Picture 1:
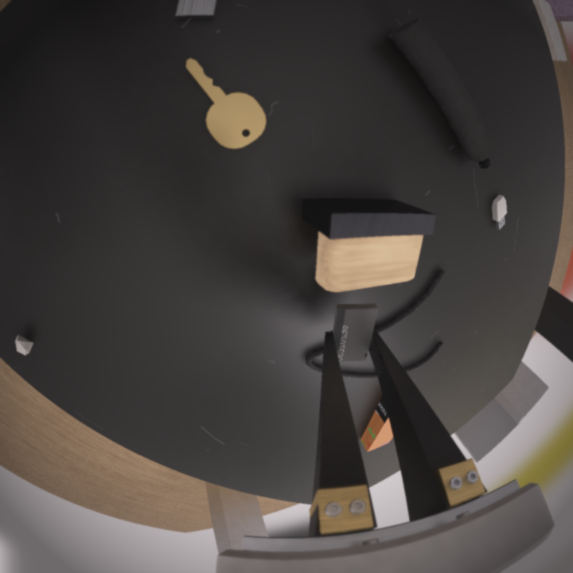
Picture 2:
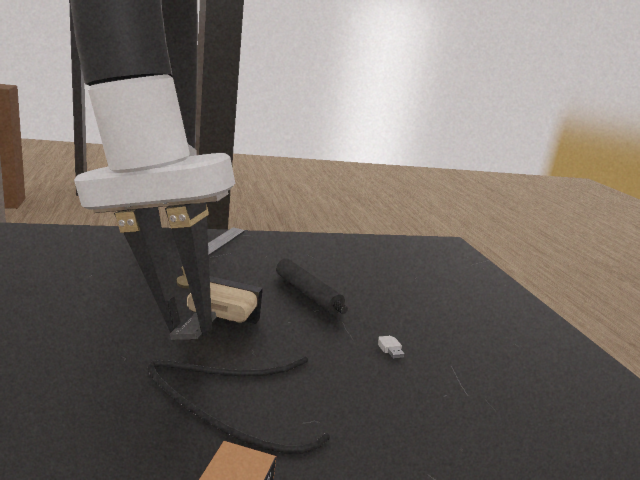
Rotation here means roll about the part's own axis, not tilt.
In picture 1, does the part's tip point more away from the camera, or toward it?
Toward
